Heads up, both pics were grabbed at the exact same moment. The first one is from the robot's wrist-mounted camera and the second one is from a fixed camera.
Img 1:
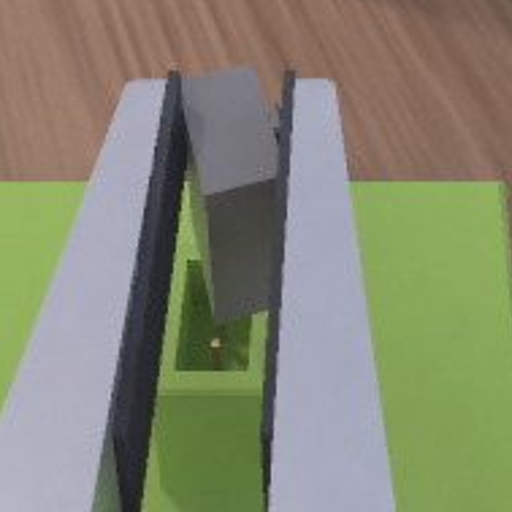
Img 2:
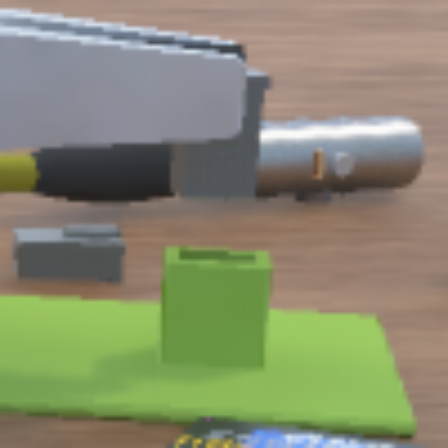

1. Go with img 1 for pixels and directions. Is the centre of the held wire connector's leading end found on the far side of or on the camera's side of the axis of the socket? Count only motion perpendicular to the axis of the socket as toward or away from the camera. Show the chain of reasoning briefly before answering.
Img 1: lower end at [237, 263], socket at [216, 313]
Img 2: lower end at [212, 195], socket at [218, 256]
Let g be the gap along the axis, d the offset away from img 1's camera, and s the offset to the right in img 1
s ≈ 2.3 mm
In img 1 it looks 3.9 mm out along the axis: 0.58 g + 0.82 d - 0.01 s = 3.9
In img 2 it looks 9.0 mm out along the axis: 0.98 g + 0.04 d - 0.2 s = 9.0
Solving: g = 9.7 mm, d = -2.1 mm
Final answer: camera's side
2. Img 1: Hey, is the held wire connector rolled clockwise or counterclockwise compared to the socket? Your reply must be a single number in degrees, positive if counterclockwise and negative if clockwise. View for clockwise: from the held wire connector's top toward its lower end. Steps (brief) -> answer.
Across its lower end, its midline runs from [202, 272] to [272, 254]
Matched to the socket, that would run from [202, 263] to [273, 263]
So it's rolled about 17° counterclockwise
Final answer: 17
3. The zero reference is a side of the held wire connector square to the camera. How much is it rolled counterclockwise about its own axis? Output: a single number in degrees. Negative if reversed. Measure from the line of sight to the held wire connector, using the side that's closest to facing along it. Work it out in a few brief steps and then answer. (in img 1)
Across its lower end, its midline runs from [202, 272] to [272, 254]
Square to the camera, that would run from [202, 267] to [273, 259]
So it's rolled about 9° counterclockwise
Final answer: 9
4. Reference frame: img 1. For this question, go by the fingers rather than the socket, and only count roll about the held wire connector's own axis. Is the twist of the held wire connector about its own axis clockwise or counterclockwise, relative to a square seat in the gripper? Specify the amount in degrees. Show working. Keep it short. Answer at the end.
Across its lower end, its midline runs from [202, 272] to [272, 254]
Square in the fingers, that would run from [202, 263] to [273, 263]
So it's rolled about 17° counterclockwise
Final answer: 17° counterclockwise
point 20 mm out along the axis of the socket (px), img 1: [206, 173]
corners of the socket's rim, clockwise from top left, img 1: [187, 260], [256, 260], [248, 371], [173, 371]
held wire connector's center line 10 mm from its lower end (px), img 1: [233, 191]
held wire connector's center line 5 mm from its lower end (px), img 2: [214, 162]
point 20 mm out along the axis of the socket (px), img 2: [228, 125]
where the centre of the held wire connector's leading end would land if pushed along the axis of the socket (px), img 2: [207, 259]
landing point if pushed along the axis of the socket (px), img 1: [241, 330]
